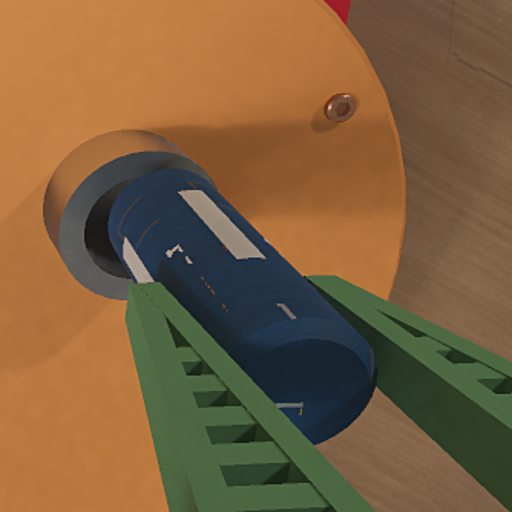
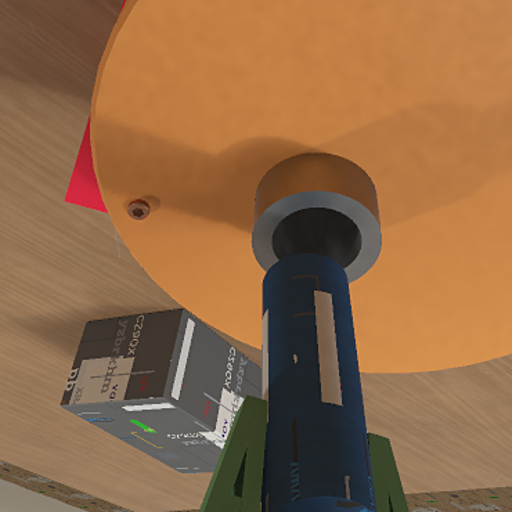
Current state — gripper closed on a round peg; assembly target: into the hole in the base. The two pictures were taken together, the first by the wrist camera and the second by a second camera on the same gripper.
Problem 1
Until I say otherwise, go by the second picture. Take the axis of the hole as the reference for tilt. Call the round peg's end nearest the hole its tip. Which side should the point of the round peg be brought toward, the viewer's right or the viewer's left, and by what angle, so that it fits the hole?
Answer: The viewer's right, 2.7°
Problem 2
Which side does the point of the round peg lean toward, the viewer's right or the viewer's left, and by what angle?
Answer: The viewer's left, 2.7°
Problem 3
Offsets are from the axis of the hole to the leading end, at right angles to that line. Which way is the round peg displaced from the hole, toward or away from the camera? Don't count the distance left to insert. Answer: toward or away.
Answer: away
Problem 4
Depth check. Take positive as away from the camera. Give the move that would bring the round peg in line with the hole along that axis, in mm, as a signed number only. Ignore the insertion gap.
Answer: -3.8
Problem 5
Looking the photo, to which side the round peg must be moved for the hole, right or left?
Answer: Right
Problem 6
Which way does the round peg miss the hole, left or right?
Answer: left
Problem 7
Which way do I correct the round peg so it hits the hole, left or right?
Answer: right
